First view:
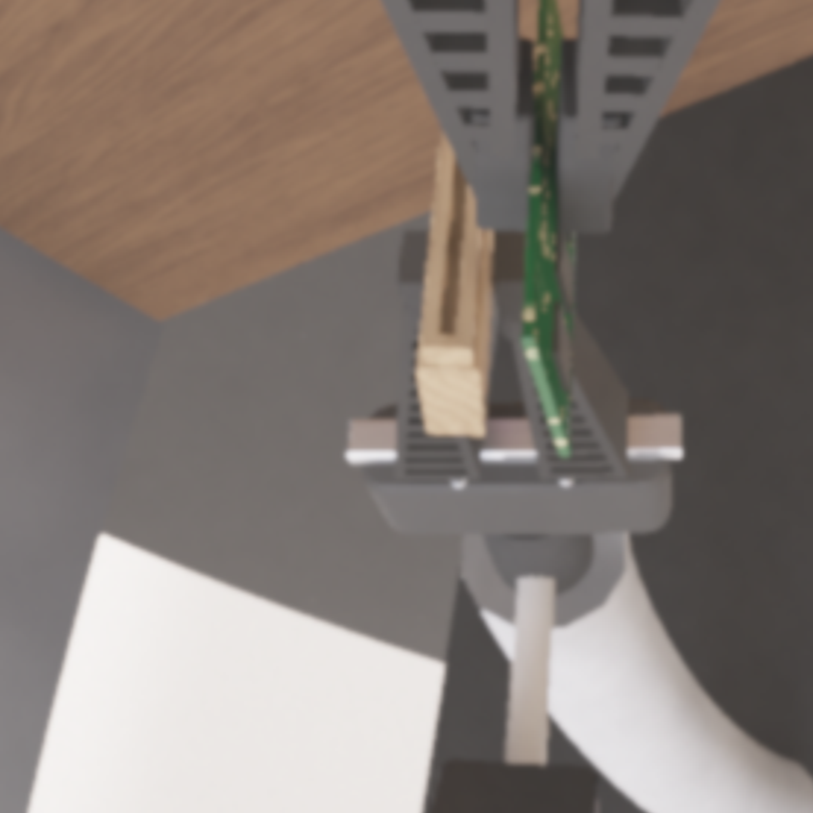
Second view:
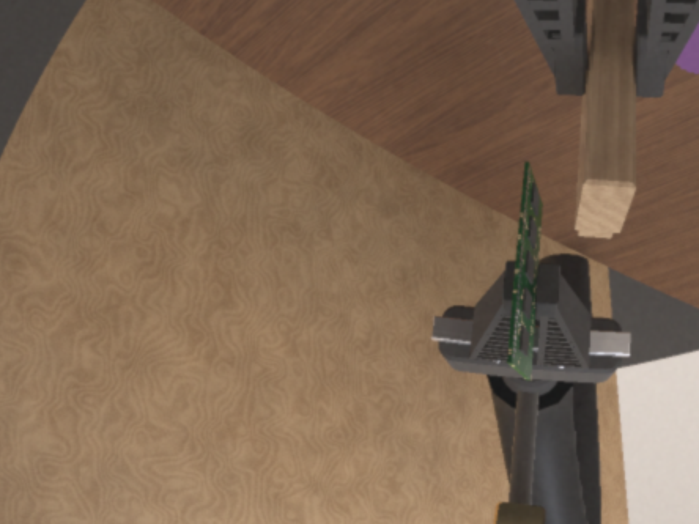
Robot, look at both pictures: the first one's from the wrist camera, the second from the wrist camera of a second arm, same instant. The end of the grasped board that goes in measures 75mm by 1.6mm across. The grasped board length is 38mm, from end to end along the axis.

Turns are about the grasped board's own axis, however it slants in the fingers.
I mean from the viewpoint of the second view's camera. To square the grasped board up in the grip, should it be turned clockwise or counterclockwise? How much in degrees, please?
clockwise, 1°

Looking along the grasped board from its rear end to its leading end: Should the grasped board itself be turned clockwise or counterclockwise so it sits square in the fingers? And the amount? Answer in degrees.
counterclockwise, 1°
